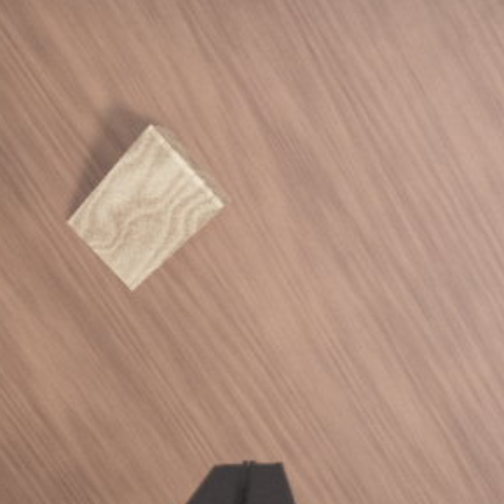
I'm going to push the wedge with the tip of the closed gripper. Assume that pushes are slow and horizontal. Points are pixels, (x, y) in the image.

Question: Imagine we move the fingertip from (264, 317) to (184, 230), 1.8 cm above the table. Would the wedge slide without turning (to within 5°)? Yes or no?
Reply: Yes
